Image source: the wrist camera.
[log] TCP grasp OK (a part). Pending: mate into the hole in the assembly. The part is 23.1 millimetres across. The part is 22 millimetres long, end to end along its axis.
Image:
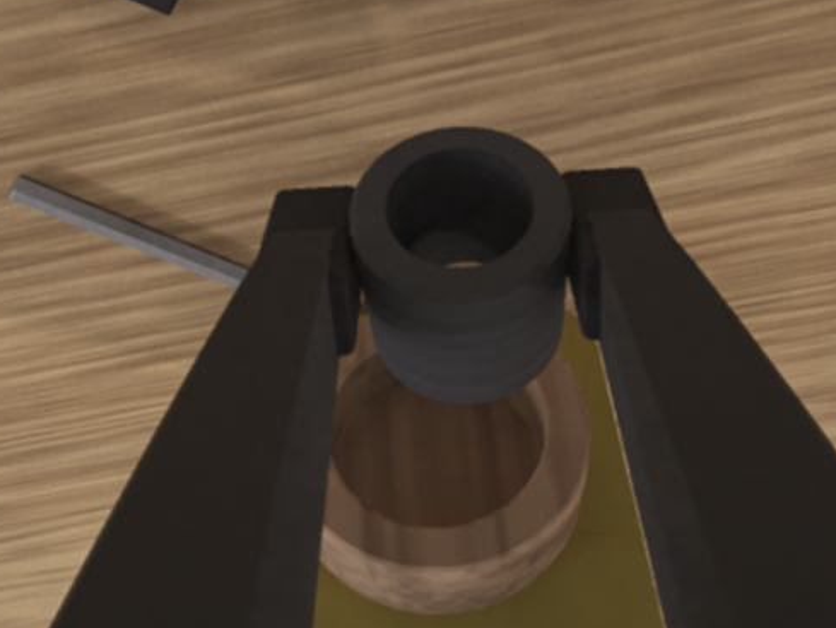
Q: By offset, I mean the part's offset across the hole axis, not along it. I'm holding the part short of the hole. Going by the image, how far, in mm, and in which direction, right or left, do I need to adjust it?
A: 4 mm, left
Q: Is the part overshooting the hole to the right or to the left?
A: right
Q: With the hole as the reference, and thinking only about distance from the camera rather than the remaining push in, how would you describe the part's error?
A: Further from the camera than the target
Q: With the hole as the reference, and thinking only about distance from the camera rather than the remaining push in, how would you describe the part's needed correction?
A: Closer to the camera
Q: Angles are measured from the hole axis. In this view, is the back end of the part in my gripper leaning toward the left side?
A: Yes
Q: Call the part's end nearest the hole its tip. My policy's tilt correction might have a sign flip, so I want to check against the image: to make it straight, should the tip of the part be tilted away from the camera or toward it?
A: The tip should be tilted toward the camera.
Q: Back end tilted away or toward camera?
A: toward
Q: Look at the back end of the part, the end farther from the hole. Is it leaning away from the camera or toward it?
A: Toward it
